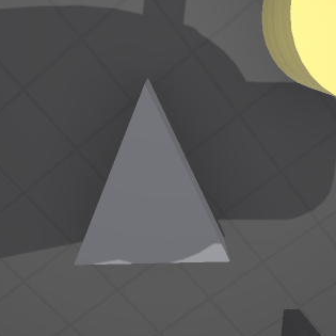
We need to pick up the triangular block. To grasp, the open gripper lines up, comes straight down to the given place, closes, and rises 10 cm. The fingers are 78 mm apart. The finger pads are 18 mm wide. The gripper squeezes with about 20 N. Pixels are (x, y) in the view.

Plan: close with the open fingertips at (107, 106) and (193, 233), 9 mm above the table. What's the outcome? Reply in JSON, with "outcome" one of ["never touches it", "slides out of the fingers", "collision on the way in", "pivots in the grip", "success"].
{"outcome": "collision on the way in"}
